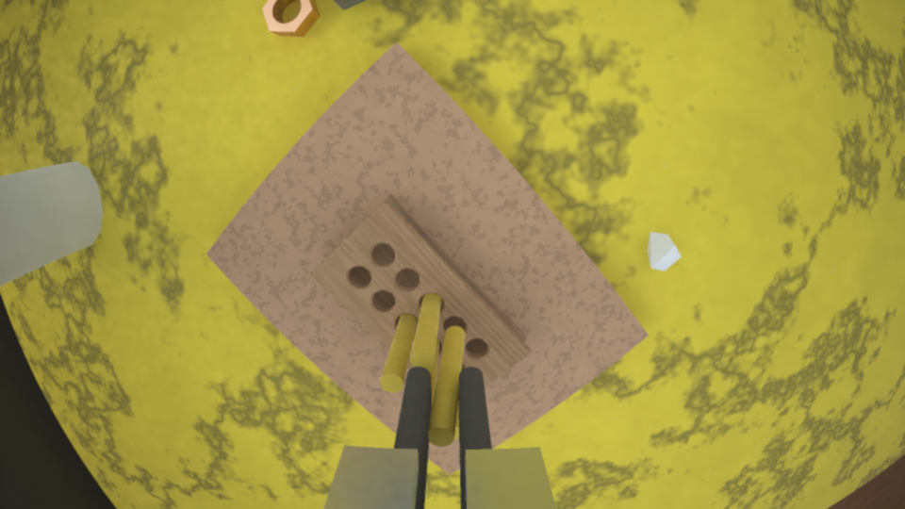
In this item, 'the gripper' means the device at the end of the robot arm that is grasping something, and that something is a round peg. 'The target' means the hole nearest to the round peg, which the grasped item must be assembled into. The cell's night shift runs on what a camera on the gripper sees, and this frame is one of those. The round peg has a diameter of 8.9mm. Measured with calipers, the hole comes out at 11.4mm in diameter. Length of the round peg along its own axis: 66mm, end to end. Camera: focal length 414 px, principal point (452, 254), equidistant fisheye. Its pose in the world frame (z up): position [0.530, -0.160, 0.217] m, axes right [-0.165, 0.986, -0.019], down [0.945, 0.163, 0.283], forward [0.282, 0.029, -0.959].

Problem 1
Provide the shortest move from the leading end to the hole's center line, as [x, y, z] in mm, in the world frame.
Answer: [2.5, -0.1, 0.0]
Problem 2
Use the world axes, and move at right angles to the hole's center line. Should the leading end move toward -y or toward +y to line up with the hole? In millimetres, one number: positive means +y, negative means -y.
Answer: 0
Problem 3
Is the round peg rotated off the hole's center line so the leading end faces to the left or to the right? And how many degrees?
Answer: 3 degrees right
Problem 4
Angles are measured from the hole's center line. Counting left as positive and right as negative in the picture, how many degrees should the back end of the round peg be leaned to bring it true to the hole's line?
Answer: -3°
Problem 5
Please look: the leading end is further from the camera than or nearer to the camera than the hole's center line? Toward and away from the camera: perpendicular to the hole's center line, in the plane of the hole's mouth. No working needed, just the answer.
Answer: nearer
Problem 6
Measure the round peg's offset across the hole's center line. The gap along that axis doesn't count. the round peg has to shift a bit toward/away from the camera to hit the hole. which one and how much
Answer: away, 2 mm
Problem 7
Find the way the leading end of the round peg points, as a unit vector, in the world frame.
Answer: [-0.07, 0.05, -1.00]
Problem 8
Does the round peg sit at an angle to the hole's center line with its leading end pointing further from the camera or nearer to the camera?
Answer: nearer
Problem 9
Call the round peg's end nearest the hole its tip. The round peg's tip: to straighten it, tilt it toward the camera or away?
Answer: Away, by 3°.
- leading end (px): (455, 334)
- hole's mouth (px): (454, 327)
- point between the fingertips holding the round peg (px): (445, 388)
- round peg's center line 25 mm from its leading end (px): (450, 365)
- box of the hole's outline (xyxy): [442, 317, 466, 338]
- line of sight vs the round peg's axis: 31 degrees
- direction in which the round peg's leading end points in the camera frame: [0.08, -0.34, 0.94]
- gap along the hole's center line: 12 mm
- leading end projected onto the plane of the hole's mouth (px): (455, 323)
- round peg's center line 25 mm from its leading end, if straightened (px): (454, 362)
